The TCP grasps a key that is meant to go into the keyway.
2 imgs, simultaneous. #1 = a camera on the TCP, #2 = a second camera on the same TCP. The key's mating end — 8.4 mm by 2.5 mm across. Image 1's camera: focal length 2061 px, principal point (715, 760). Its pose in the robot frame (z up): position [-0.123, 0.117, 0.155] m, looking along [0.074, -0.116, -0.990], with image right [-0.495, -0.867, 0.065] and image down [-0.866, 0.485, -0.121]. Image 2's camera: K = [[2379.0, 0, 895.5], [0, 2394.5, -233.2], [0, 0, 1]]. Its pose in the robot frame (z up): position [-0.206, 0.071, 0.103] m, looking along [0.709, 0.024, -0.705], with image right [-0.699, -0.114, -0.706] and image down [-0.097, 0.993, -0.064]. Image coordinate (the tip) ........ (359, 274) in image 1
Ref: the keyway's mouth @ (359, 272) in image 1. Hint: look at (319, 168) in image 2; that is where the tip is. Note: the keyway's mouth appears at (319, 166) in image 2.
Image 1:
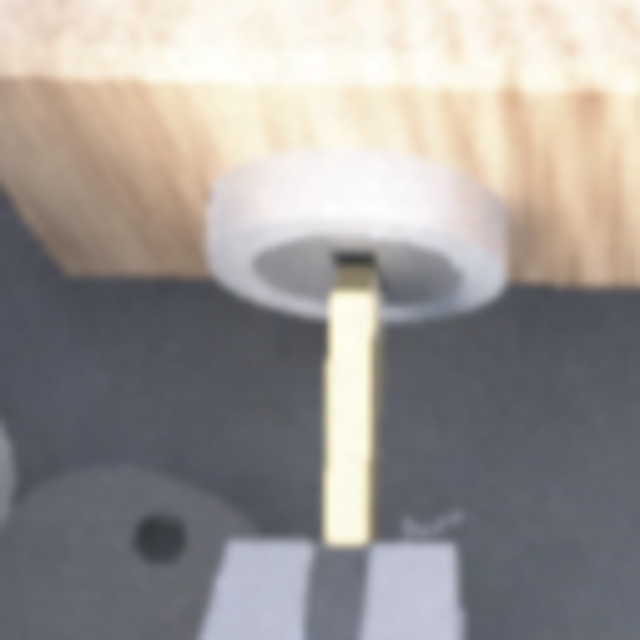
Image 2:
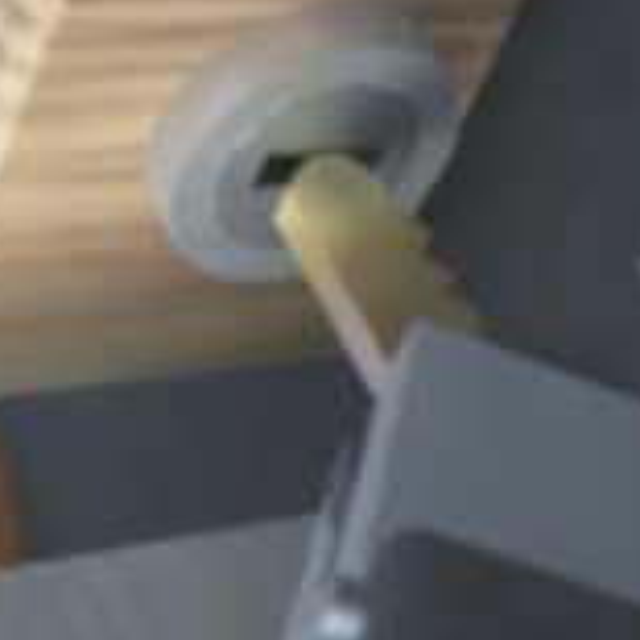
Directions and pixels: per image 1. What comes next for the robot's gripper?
It's lined up and straight, so slide it straight in.
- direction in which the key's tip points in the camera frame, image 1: [0.00, -0.99, 0.12]
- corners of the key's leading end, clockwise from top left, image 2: (309, 155), (343, 153), (330, 181), (296, 183)
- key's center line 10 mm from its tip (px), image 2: (384, 276)
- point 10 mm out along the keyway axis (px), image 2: (383, 274)
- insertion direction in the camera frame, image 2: [-0.55, -0.57, 0.60]
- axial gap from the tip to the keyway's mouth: 0 mm
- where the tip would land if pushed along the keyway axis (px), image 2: (319, 166)
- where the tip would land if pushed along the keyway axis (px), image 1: (359, 272)
